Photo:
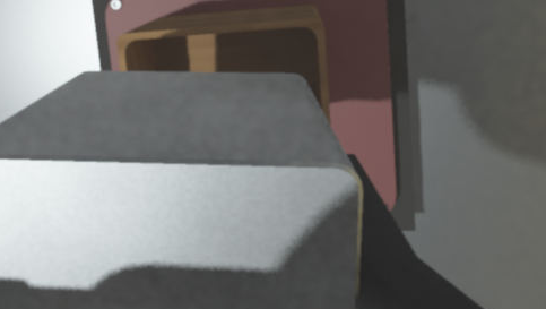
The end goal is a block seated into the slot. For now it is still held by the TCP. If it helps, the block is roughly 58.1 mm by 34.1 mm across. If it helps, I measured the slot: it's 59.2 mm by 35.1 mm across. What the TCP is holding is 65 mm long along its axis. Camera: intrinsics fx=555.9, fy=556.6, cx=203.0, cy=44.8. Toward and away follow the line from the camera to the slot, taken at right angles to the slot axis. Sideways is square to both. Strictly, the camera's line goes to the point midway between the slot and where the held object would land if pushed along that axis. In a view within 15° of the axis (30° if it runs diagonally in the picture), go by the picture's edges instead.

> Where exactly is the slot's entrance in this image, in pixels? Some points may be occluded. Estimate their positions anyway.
[222, 90]
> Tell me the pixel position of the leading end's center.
[189, 138]
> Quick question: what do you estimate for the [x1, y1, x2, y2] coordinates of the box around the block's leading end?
[76, 72, 305, 204]
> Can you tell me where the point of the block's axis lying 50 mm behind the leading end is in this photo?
[159, 230]
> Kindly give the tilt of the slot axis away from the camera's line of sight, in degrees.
15°
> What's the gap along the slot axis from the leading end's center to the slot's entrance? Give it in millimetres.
33 mm
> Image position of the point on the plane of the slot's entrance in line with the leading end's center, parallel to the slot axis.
[209, 104]
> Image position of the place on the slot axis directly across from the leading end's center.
[205, 121]
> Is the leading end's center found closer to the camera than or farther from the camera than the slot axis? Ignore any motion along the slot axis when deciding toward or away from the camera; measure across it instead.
Farther
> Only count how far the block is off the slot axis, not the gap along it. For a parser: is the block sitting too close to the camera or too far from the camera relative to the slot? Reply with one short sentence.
It is too far from the camera.
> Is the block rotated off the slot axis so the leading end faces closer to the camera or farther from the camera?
Farther
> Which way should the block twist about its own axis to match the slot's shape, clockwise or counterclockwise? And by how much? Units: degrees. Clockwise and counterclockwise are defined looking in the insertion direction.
Counterclockwise, 6°
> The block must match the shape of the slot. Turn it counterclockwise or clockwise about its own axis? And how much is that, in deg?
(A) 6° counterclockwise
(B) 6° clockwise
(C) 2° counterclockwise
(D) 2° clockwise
A
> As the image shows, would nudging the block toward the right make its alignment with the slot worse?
No
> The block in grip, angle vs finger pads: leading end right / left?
Right
